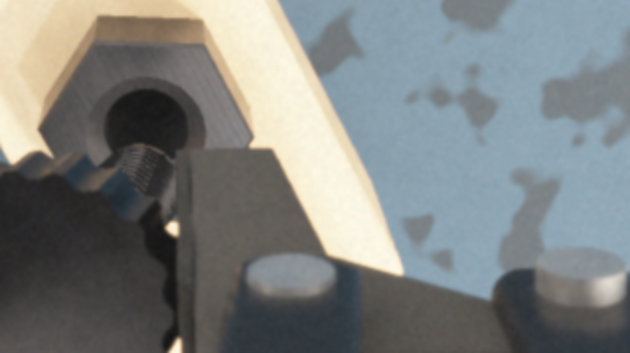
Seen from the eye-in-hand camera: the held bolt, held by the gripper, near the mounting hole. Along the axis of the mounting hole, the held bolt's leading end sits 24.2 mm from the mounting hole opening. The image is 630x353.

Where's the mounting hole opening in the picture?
x=145, y=134
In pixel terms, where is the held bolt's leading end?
x=141, y=187
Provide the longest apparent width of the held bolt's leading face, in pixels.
87
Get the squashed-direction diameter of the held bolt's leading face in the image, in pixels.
82
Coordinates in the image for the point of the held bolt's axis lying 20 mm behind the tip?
x=83, y=251
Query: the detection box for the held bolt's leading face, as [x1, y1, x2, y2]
[98, 144, 183, 229]
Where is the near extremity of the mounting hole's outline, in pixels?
x=147, y=93
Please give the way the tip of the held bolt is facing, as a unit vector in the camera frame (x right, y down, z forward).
[0.22, -0.21, 0.95]
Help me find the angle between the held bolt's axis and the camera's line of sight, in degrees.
19
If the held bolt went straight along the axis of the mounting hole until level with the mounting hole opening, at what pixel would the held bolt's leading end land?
x=144, y=105
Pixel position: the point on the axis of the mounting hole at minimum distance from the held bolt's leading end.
x=142, y=220
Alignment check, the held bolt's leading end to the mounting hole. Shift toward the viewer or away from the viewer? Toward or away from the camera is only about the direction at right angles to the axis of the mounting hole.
away
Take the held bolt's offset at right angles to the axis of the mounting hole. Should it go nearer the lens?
No
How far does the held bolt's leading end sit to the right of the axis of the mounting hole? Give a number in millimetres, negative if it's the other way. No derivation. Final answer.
-0.3
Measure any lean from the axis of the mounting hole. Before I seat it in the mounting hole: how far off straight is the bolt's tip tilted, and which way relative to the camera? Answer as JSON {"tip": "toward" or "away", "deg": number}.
{"tip": "away", "deg": 5}
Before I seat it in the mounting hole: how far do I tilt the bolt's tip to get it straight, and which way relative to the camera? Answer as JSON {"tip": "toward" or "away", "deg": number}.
{"tip": "toward", "deg": 5}
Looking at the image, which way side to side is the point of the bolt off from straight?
Right
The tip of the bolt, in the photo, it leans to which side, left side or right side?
right
